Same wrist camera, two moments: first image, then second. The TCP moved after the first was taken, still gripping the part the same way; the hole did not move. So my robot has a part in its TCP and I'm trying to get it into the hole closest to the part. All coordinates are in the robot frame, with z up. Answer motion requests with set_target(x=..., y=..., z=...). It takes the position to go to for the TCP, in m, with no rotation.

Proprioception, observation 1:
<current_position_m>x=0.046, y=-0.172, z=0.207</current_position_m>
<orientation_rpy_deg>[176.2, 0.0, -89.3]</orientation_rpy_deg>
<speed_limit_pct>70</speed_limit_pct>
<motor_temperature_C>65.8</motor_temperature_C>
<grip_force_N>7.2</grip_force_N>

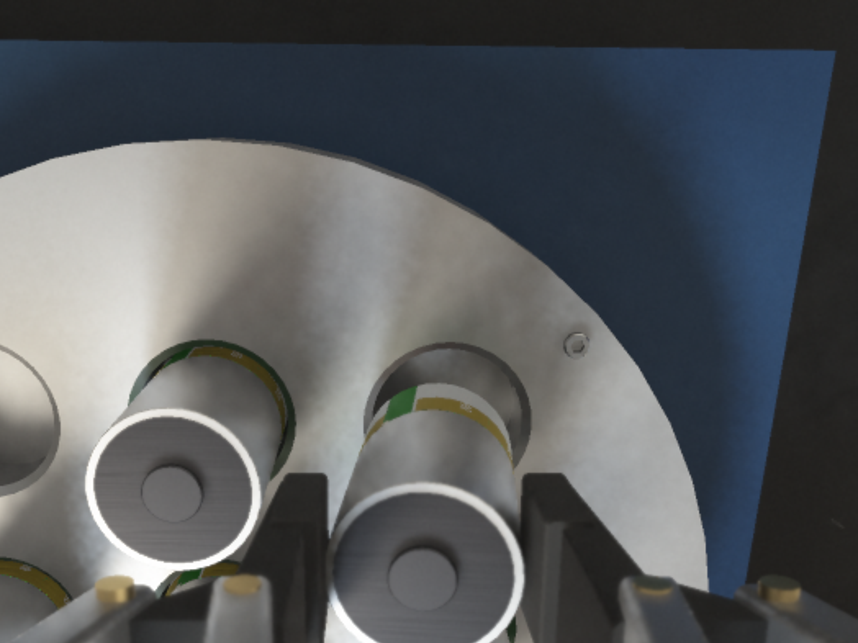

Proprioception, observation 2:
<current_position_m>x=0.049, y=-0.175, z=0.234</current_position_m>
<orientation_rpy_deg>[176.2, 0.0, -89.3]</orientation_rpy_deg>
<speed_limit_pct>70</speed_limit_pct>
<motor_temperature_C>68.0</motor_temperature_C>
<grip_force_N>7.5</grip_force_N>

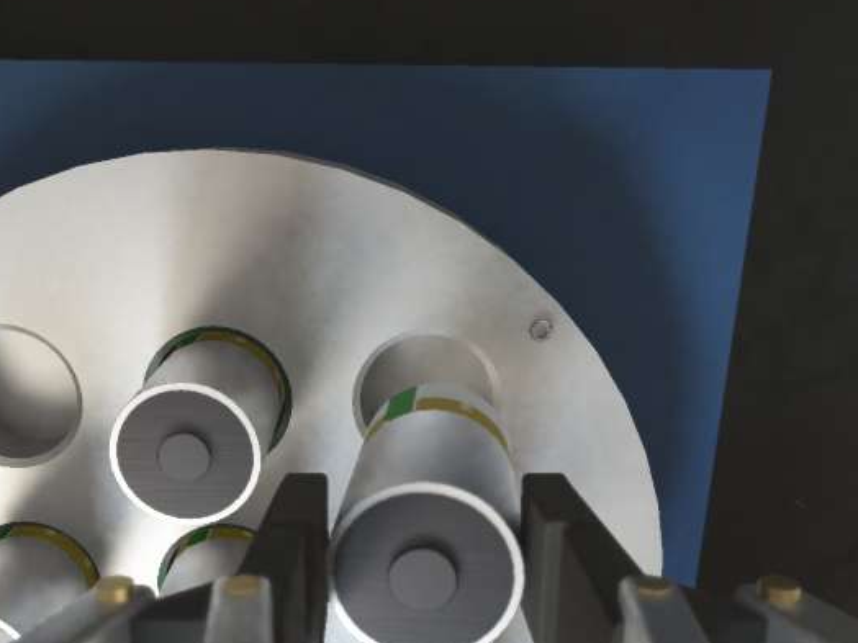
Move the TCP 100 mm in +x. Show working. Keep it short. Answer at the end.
Now at x=0.049, y=-0.175, z=0.234
Move by x=0.100, y=0.000, z=0.000
x: 0.049 + 0.100 = 0.149
y: -0.175 + 0.000 = -0.175
z: 0.234 + 0.000 = 0.234
Answer: set_target(x=0.149, y=-0.175, z=0.234)
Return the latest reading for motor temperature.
68.0 C
